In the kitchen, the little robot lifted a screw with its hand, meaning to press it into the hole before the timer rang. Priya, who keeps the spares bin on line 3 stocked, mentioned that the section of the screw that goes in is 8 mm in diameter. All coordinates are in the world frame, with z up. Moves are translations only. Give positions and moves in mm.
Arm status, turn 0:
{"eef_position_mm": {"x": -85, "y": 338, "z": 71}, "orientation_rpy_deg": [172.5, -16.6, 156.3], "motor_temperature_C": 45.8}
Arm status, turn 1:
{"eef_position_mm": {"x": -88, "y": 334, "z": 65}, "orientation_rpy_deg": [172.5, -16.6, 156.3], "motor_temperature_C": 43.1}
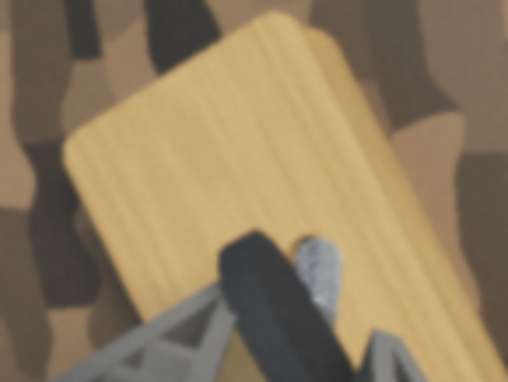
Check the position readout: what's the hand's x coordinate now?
-88 mm
